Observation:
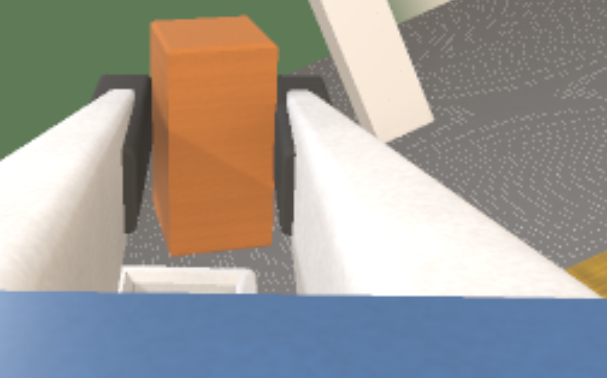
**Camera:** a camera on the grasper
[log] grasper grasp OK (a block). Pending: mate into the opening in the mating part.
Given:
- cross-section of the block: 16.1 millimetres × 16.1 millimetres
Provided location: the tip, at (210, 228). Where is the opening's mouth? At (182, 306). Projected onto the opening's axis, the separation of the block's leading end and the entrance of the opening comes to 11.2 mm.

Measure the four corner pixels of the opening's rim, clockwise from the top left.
(133, 275), (236, 278), (238, 342), (121, 338)
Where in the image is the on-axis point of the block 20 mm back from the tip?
(210, 113)
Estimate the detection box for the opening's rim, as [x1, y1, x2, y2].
[121, 275, 238, 342]
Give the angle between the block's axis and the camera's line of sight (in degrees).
61
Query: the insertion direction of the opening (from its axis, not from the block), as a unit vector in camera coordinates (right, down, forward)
[-0.02, 0.95, 0.31]
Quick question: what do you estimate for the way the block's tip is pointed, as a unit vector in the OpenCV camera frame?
[0.00, 0.95, 0.31]
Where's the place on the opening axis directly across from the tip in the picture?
(183, 244)
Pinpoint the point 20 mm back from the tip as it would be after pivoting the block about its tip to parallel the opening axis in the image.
(213, 113)
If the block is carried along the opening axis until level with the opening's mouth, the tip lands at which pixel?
(209, 288)
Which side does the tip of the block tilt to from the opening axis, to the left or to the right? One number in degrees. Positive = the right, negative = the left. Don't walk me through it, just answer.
1
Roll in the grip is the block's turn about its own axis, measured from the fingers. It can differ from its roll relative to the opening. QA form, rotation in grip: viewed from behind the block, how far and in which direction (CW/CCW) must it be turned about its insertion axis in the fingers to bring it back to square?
13° CW
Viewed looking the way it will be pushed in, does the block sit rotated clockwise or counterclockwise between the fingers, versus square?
counterclockwise
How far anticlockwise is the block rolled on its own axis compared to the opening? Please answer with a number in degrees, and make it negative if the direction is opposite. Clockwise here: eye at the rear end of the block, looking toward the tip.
13
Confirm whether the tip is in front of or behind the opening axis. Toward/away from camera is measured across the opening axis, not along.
Behind
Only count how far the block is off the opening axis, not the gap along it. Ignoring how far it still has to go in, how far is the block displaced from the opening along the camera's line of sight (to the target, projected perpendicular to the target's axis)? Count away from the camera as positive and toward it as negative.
+5.5 mm
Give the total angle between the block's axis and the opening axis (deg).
1
